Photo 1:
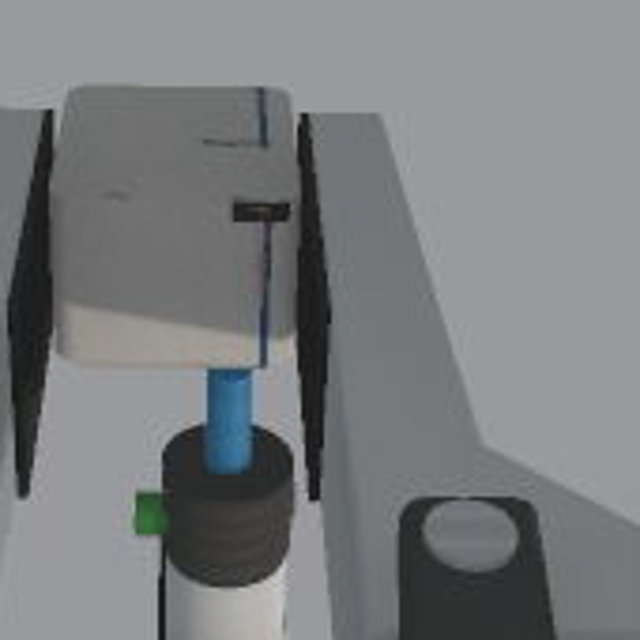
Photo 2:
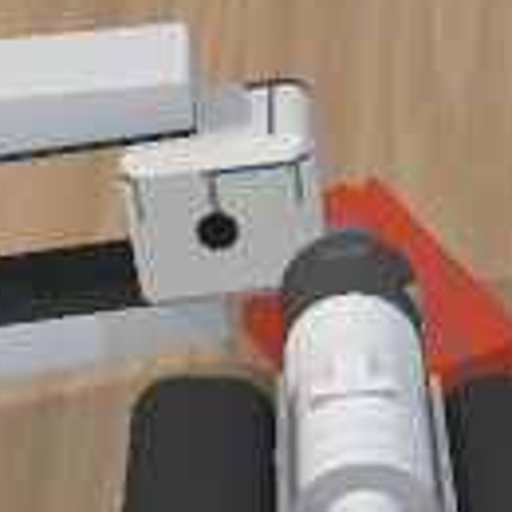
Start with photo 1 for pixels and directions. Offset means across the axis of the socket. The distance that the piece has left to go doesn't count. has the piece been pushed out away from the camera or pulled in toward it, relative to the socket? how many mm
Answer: pushed out away from the camera, 13.6 mm
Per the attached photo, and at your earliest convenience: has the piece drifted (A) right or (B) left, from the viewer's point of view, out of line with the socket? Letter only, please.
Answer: A
